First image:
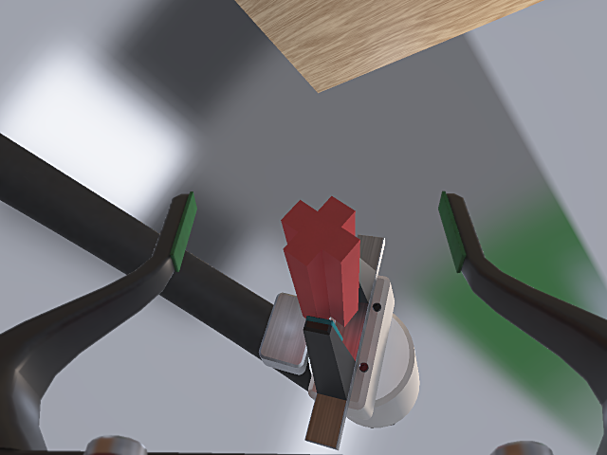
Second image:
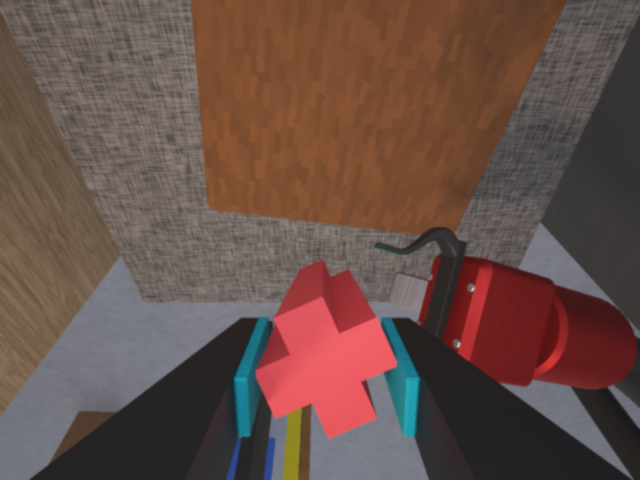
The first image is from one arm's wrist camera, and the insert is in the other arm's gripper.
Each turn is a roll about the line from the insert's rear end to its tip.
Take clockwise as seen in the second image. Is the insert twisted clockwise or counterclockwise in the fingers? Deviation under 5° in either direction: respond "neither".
Counterclockwise

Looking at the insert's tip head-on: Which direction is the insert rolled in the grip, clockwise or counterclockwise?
Clockwise

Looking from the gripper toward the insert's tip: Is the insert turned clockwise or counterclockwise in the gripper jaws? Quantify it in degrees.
Counterclockwise, 24°
